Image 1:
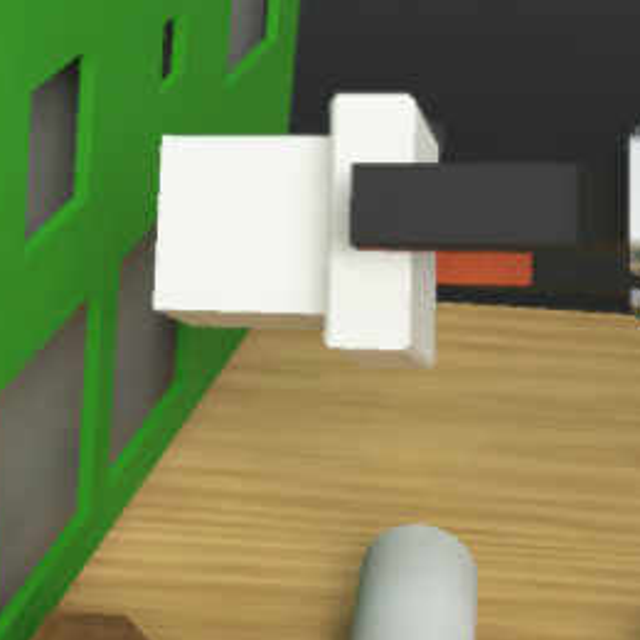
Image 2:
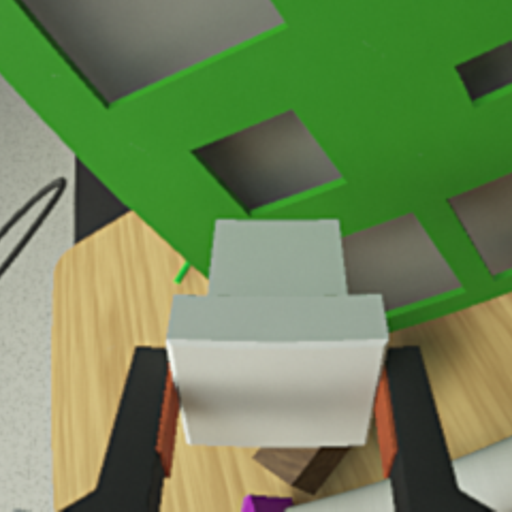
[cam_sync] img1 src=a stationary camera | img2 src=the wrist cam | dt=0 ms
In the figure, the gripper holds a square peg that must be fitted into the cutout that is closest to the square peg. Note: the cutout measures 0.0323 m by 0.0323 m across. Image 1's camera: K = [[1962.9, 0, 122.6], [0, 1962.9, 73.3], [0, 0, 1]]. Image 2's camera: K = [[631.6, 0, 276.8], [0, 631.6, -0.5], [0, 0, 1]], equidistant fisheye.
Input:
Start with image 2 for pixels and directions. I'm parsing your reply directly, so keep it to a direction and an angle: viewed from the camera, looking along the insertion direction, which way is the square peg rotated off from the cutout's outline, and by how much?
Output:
clockwise 30°
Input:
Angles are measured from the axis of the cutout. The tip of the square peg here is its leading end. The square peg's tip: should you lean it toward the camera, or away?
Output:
toward
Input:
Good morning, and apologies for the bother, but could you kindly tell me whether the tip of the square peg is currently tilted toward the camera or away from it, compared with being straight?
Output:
Away
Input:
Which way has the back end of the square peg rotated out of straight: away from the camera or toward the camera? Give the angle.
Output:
Toward the camera, 10°
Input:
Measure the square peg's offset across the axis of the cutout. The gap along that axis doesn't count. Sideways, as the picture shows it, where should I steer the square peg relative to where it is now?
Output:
Further left
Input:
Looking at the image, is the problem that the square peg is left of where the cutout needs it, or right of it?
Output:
It's right of it.
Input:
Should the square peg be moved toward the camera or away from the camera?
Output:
toward the camera
